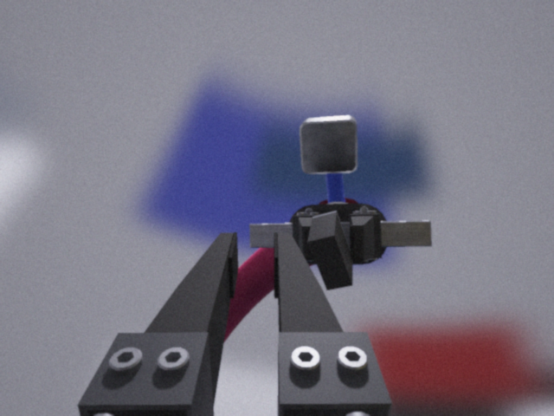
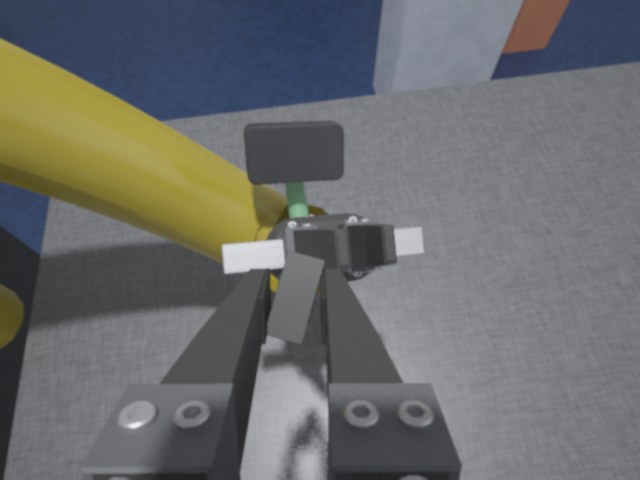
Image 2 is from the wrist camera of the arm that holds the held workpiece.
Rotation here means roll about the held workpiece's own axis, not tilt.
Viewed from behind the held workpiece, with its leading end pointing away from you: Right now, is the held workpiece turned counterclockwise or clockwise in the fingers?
clockwise
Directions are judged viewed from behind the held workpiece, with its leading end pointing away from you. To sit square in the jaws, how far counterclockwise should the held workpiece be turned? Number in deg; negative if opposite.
16
